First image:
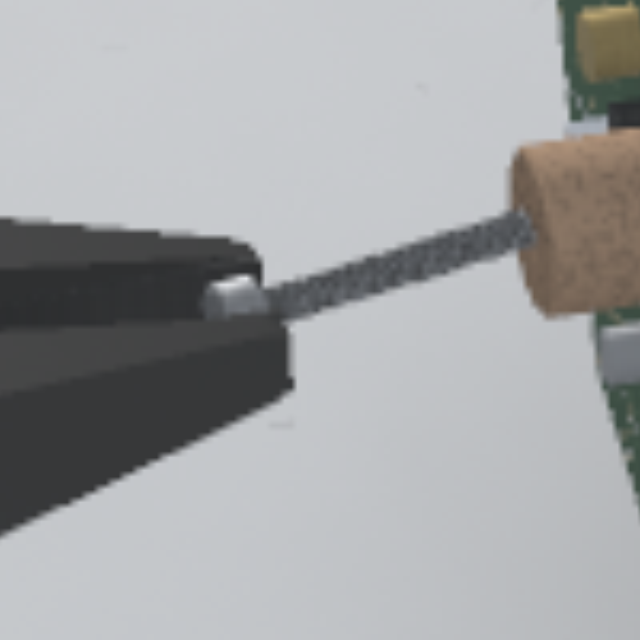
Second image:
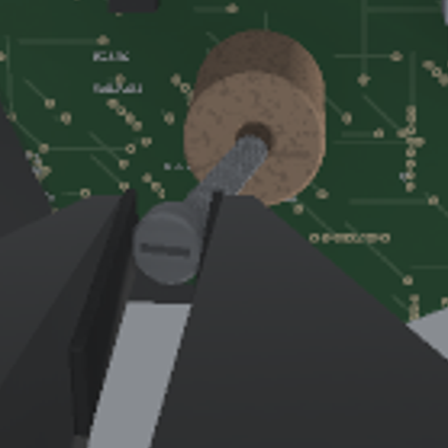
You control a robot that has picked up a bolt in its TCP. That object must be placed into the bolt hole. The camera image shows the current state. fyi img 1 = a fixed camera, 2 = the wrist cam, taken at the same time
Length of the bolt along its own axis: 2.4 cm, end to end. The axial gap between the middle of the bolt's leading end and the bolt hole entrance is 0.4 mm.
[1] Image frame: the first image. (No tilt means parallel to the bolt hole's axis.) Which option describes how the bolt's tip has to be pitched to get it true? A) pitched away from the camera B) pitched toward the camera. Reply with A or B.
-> B
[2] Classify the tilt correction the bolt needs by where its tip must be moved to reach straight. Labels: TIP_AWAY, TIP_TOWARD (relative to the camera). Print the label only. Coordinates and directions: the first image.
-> TIP_TOWARD
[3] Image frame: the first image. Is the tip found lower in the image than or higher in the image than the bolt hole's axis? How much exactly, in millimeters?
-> 0.4 mm higher
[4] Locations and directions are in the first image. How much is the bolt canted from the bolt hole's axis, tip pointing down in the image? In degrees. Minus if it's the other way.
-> -8
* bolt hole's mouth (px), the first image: (531,233)
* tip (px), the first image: (525,228)
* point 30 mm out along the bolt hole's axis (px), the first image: (121,298)
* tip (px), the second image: (251,150)
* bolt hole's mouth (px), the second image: (254,141)
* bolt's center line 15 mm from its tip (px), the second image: (202,207)
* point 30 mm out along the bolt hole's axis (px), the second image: (239,273)
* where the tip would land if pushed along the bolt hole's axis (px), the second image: (251,148)
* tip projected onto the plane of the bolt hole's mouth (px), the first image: (531,227)
